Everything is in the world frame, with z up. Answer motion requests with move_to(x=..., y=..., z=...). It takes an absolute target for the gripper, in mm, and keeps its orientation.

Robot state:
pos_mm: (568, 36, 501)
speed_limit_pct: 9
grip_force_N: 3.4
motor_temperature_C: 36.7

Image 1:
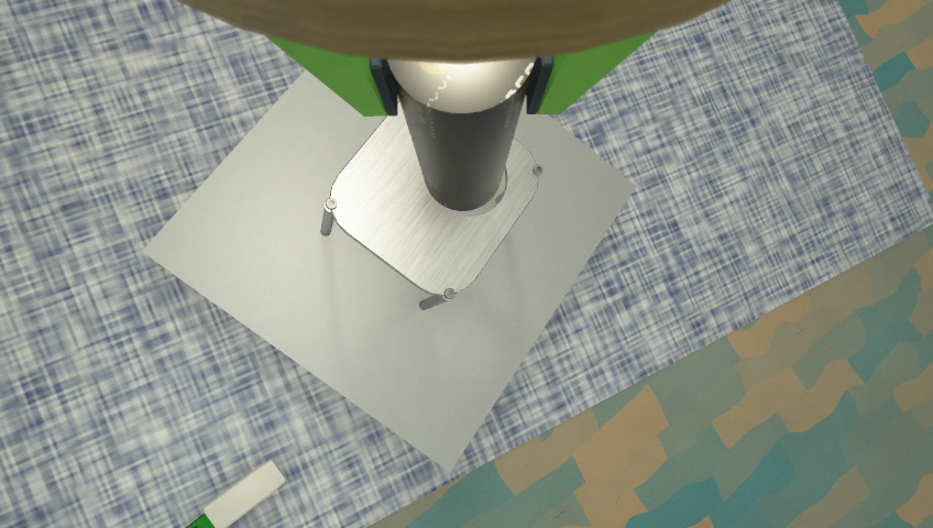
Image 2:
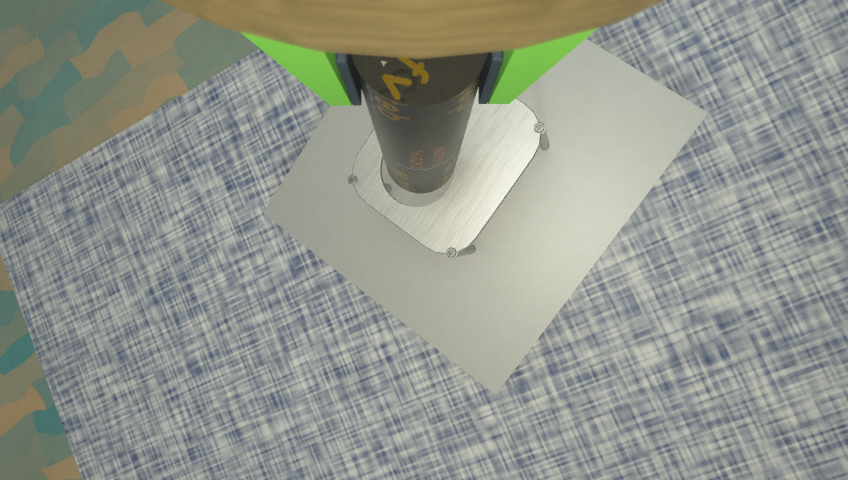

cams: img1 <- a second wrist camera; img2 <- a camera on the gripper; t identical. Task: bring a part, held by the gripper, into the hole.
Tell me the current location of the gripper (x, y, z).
(568, 36, 501)
